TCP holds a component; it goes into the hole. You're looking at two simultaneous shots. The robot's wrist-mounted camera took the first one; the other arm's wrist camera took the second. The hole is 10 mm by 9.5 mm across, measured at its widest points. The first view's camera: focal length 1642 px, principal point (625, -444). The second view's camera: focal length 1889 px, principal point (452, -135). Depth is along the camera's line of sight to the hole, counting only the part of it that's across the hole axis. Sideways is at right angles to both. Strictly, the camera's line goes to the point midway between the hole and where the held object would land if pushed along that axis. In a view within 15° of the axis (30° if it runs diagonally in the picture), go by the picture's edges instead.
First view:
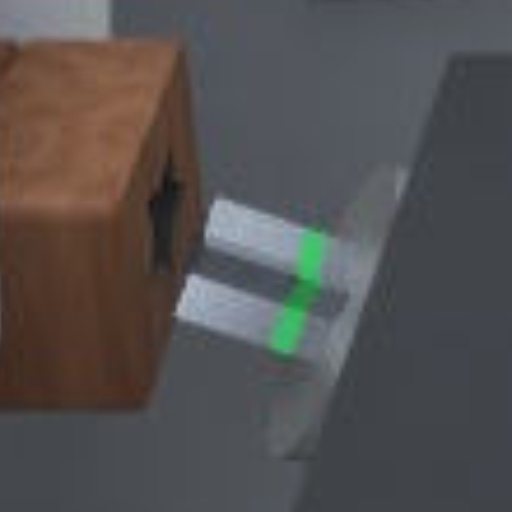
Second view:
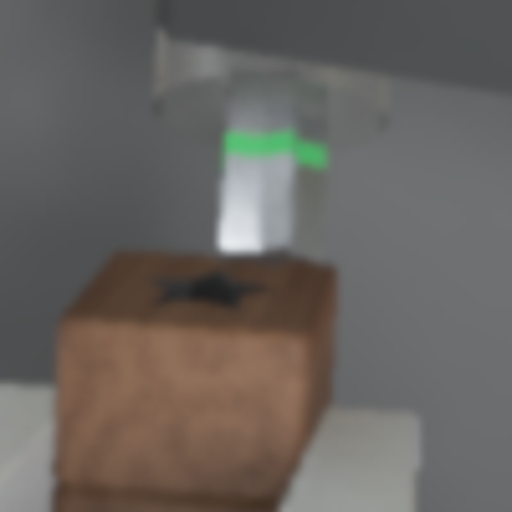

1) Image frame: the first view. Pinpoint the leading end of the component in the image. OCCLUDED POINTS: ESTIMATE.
(190, 259)
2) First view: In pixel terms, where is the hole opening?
(165, 217)
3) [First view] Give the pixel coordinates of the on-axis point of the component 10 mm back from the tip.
(312, 300)
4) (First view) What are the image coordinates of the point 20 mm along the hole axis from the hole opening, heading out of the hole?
(419, 217)
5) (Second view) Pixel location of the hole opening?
(206, 289)
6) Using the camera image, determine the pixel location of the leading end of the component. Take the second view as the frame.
(264, 256)
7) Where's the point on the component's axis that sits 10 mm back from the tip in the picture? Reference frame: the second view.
(270, 136)
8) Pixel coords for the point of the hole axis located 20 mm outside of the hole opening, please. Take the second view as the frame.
(217, 46)
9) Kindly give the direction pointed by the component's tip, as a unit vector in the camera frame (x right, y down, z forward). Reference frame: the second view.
[-0.01, 0.91, -0.41]
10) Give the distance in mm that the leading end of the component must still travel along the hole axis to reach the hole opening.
3 mm
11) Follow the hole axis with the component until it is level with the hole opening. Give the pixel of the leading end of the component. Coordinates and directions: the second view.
(262, 294)
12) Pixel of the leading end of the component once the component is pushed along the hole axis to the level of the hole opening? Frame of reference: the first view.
(149, 259)
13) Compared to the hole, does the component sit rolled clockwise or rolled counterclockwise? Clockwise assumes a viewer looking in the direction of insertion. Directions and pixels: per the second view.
Clockwise
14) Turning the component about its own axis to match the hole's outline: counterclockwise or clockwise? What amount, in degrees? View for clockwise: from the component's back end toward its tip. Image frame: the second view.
Counterclockwise, 6°
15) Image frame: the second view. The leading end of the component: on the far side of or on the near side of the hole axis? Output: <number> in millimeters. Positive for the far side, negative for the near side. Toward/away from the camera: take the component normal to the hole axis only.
-1
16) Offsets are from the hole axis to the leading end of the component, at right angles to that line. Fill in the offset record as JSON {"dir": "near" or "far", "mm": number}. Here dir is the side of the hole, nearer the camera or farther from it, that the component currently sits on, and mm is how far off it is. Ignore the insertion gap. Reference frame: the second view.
{"dir": "near", "mm": 1}
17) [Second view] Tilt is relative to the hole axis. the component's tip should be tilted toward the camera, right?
no
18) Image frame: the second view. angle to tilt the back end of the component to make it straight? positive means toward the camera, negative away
+28°
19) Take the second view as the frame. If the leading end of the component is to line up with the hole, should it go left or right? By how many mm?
Left, 5 mm
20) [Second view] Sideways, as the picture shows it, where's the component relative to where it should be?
Too far right
